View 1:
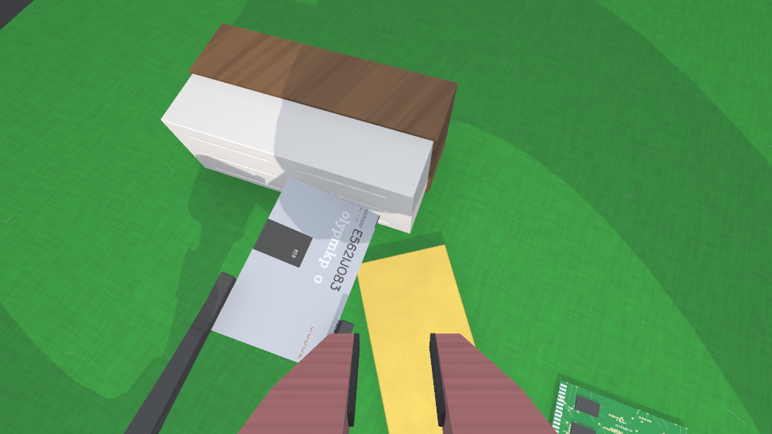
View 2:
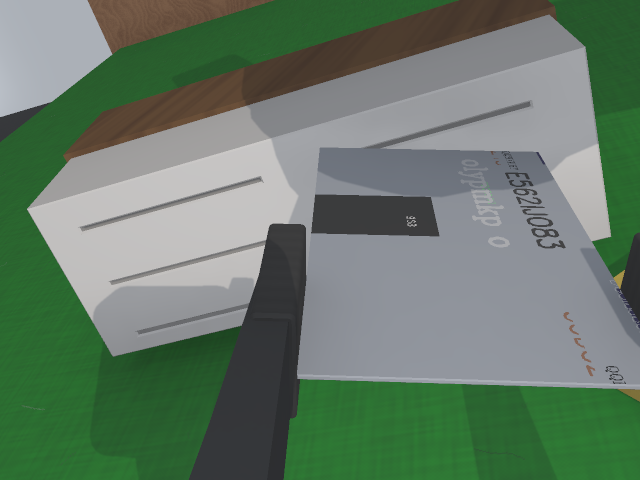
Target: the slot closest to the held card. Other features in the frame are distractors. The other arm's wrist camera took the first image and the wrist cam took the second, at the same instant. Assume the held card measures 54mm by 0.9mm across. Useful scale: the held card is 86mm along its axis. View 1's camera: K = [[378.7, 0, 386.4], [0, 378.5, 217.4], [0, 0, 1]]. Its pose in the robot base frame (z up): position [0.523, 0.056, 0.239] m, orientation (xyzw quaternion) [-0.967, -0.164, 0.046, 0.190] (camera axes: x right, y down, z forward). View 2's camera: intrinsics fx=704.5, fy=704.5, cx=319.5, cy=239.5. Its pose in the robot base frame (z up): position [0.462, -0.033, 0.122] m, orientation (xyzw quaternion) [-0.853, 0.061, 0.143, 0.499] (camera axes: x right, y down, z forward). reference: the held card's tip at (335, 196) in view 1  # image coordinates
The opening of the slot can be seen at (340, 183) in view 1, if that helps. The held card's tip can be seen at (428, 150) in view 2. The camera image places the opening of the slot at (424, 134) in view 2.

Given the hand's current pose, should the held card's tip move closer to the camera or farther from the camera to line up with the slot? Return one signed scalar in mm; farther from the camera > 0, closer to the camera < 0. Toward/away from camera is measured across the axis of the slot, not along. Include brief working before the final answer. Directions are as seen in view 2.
View 2: tip at (428, 150), slot at (424, 134)
View 1: tip at (335, 196), slot at (340, 183)
Let g be the gap along the axis, d the offset away from view 2's camera, and s the offset to the right in view 2
s ≈ 0.0 mm
In view 2 it looks 4.2 mm out along the axis: 0.37 g + 0.93 d = 4.2
In view 1 it looks 7.4 mm out along the axis: 0.92 g + 0.37 d - 0.12 s = 7.4
Solving: g = 7.4 mm, d = 1.6 mm
=> -1.6
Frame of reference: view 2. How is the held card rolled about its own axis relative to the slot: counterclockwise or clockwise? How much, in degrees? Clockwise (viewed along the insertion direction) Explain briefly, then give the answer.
Across its tip, its midline runs from (325, 148) to (532, 153)
Matched to the slot, that would run from (330, 178) to (531, 122)
So it's rolled about 18° clockwise
=> 18° clockwise
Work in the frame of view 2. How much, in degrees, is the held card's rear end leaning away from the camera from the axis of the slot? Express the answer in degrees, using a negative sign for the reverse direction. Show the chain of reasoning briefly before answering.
If it were straight, the held card would be seen about 23° from end-on
It's seen about 23° from end-on
Its rear end leans 23 - 23 = 0°
=> 0
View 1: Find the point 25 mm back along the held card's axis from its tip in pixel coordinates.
(317, 236)
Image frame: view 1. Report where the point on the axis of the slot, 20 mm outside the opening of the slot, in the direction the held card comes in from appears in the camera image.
(326, 214)
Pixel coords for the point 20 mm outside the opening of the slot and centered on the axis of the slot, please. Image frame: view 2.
(431, 165)
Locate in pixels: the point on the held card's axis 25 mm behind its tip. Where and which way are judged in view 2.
(439, 195)
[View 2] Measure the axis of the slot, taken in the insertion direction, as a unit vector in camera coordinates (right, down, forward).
[0.04, -0.50, 0.87]
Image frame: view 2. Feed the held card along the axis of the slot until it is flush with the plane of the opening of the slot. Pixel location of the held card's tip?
(425, 139)
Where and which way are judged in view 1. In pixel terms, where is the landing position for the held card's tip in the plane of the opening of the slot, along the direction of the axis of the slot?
(340, 184)
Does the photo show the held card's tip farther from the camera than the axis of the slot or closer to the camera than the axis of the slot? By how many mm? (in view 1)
1.5 mm farther
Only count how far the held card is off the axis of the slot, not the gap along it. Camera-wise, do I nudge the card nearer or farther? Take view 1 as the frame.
nearer
